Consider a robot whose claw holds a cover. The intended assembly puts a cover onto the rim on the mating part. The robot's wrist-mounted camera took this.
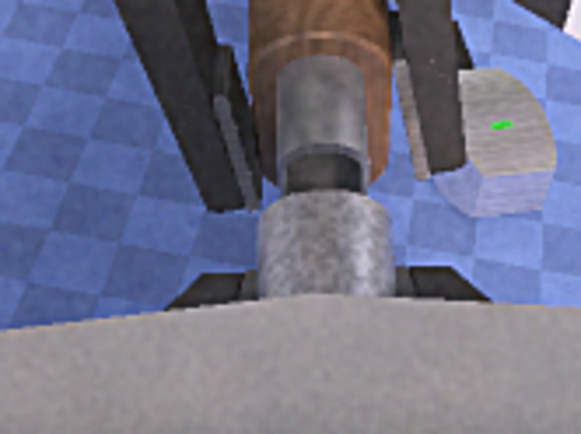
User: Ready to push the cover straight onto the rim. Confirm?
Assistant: Yes. It's lined up and straight, so guide it straight on.
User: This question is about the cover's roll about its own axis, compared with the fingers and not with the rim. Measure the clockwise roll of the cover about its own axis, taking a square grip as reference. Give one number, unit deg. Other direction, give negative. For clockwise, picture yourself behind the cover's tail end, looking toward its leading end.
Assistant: 0
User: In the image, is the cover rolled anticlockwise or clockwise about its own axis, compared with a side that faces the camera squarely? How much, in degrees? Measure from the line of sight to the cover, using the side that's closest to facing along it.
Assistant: 0°
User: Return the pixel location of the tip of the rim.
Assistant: (324, 209)
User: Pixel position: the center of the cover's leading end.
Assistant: (326, 263)
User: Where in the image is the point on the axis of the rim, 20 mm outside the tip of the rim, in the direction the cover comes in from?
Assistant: (329, 357)
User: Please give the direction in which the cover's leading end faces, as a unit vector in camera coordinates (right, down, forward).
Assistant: [-0.04, -0.85, 0.52]
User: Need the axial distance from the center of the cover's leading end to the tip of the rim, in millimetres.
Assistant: 7.7
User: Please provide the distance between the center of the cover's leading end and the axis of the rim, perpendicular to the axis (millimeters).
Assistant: 0.0
